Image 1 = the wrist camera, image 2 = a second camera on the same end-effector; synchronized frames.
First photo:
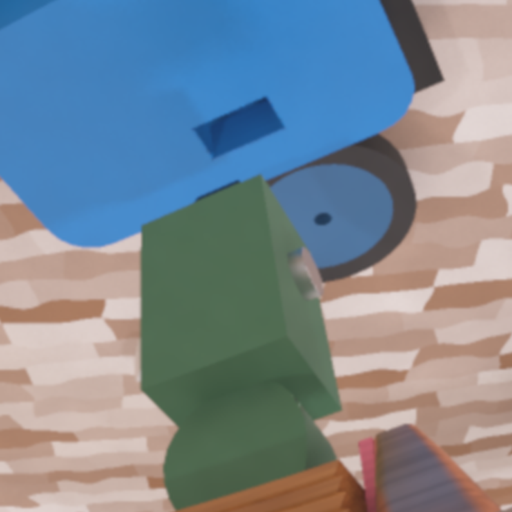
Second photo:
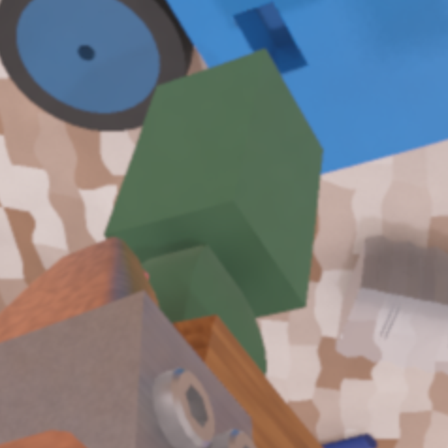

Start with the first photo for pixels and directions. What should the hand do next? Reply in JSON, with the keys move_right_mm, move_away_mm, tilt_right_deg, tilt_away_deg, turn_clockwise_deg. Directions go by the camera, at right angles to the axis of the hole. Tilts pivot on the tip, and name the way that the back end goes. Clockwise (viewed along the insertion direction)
{"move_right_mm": 4.6, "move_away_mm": -0.3, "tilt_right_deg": 0, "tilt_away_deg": 3, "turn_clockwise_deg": 0}
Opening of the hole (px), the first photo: (239, 129)
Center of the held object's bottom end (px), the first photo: (222, 196)
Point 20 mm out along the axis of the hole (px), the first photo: (249, 198)
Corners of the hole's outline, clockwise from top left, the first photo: (193, 129), (266, 97), (285, 128), (213, 159)
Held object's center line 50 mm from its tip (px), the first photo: (247, 427)
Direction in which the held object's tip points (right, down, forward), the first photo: [-0.09, -0.59, 0.80]
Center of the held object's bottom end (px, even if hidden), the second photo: (250, 77)
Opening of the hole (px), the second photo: (270, 41)
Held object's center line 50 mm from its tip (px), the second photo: (200, 298)
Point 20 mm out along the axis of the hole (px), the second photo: (252, 104)
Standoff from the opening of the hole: 18.3 mm
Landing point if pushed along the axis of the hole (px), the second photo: (266, 22)
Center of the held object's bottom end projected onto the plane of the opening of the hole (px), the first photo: (216, 133)

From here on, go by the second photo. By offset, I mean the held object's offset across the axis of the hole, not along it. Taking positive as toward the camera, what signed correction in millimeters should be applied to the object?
-4.2 mm

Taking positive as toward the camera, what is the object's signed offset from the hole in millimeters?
+4.2 mm

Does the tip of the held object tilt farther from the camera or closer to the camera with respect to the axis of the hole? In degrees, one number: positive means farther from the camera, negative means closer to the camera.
0.9

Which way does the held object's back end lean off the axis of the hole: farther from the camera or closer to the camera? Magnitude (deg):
Closer, 0.9 degrees
